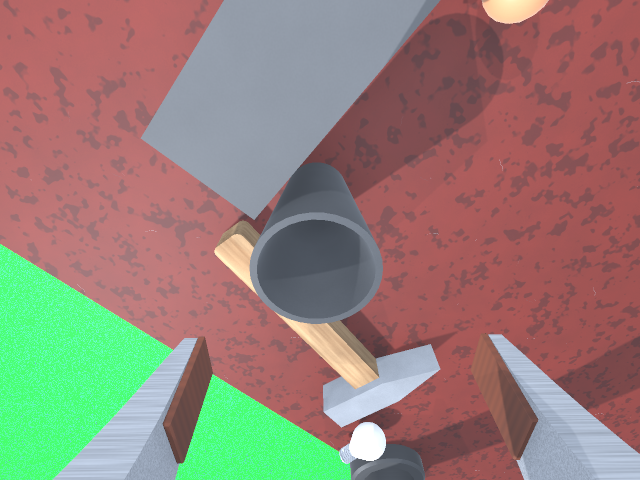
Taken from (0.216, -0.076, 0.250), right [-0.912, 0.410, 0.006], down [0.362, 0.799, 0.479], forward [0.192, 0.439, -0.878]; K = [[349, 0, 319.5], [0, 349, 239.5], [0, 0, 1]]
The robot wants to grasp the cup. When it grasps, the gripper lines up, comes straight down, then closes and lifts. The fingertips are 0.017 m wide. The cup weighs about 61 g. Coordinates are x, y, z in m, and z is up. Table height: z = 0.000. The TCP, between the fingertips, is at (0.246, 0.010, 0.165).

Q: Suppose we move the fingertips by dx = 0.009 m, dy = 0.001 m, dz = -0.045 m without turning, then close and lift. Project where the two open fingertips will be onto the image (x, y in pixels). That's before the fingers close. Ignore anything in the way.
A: (222, 286) and (418, 284)

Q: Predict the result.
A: The fingers miss it, and close on air.
